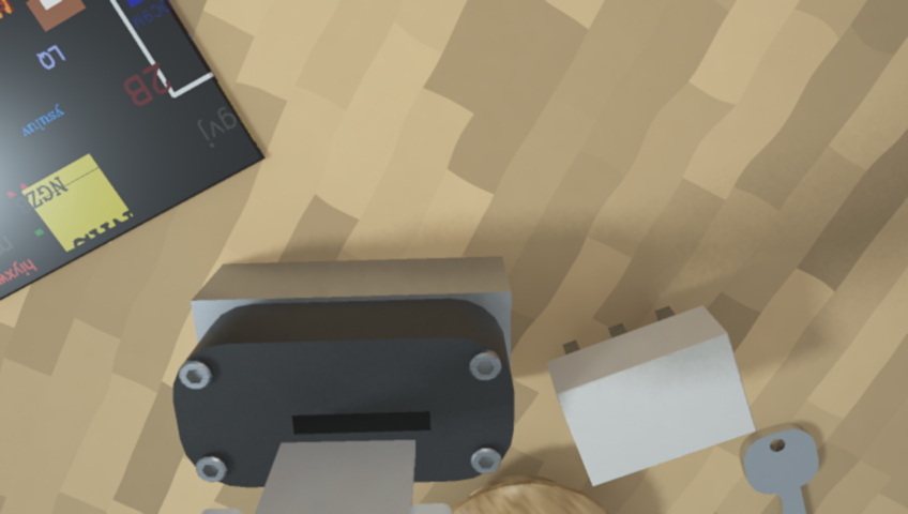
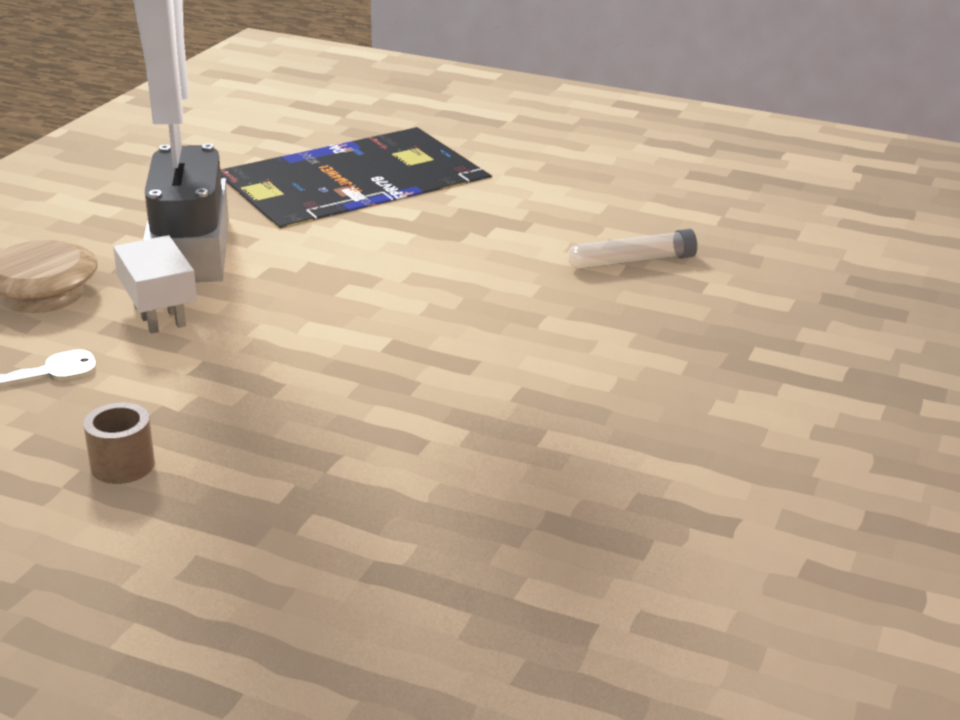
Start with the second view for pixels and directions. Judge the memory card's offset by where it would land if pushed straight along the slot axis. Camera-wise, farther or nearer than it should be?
Farther

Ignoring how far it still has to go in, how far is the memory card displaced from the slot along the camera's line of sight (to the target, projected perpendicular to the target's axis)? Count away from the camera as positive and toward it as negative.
+1.5 mm

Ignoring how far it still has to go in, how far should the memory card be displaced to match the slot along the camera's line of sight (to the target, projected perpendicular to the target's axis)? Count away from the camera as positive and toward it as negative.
-1.5 mm
